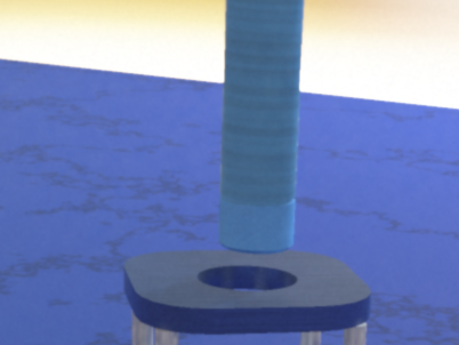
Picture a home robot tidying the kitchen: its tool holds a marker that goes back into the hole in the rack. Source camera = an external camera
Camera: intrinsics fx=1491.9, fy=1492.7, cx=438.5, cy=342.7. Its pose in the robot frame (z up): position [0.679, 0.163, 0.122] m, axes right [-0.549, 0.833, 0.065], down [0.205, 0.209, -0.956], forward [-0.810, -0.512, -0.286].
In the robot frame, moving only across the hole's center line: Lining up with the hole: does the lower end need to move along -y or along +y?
-y

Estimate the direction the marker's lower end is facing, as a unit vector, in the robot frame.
[0.00, -0.01, -1.00]

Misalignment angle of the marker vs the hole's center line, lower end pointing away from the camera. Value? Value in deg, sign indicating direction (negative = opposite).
1

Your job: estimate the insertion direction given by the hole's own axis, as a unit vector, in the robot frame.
[0.00, 0.00, -1.00]

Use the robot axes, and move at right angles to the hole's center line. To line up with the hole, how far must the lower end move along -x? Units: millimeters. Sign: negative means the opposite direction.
-0.8

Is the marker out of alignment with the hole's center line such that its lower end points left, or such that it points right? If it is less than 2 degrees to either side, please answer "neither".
neither

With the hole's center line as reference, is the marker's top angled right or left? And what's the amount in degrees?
0 degrees

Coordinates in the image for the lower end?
(255, 246)

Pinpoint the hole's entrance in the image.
(247, 277)

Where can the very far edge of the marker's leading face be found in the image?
(255, 238)

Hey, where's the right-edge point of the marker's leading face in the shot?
(288, 247)

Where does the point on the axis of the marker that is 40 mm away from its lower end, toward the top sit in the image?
(262, 68)

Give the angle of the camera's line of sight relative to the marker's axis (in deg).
76 degrees

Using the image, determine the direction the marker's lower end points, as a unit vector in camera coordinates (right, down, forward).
[-0.07, 0.95, 0.29]

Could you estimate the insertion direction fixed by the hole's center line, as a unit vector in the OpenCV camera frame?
[-0.06, 0.96, 0.29]

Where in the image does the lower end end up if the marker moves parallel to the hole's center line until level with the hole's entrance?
(254, 278)

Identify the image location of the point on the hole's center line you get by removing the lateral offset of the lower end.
(248, 245)
